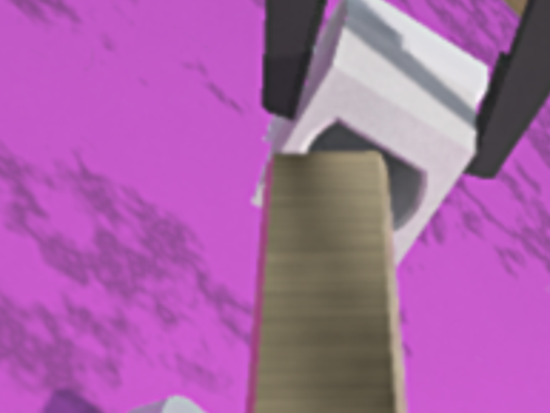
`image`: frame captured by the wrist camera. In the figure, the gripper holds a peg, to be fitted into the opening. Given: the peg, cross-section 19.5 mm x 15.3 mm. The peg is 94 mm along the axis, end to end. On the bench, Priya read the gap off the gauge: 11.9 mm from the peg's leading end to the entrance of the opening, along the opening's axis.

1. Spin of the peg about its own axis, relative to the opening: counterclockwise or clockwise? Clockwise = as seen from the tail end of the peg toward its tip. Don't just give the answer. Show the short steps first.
Across its tip, its midline runs from [263, 187] to [388, 185]
Matched to the opening, that would run from [271, 156] to [378, 215]
So it's rolled about 31° counterclockwise
=> Counterclockwise
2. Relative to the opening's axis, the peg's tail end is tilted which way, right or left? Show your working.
Tip at [325, 186]
50 mm back along its center line: [325, 358]
If it were straight, that would be at [288, 338]
The difference has a component of 40.2 px right
At about 7.9 px/mm, that's 40.2 / 7.9 = 5.1 mm
Its tail end leans asin(5.1 / 50) = 6° that way, so its tip points left
=> Right
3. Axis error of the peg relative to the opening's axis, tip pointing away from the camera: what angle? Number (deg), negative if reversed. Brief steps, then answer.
Tip at [325, 186]
50 mm back along its center line: [325, 358]
If it were straight, that would be at [288, 338]
The difference has a component of 12.3 px away from the camera
At about 6.98 px/mm, that's 12.3 / 6.98 = 1.8 mm
Its tail end leans asin(1.8 / 50) = 2° that way, so its tip points towards the camera
=> -2
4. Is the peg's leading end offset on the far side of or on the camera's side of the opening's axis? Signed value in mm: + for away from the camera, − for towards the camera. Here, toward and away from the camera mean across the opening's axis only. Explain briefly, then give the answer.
Tip at [325, 186], opening at [360, 178]
Gap along the axis ≈ 11.9 mm
Pushed straight in, it lands at [332, 158]
Its miss has a component of 13.5 px towards the camera
Scale that way ≈ 5.92 px/mm
Offset = 13.5 / 5.92 = 2.3 mm
=> -2.3
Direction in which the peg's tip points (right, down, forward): [0.04, -0.64, 0.77]
